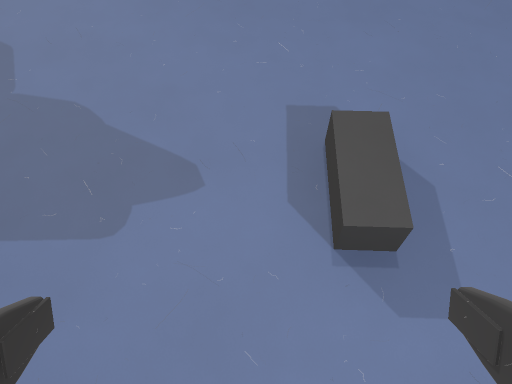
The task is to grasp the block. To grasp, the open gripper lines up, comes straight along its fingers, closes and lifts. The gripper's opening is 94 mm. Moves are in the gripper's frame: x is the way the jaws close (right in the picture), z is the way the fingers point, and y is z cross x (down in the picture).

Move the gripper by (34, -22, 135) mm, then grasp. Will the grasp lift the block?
Yes.
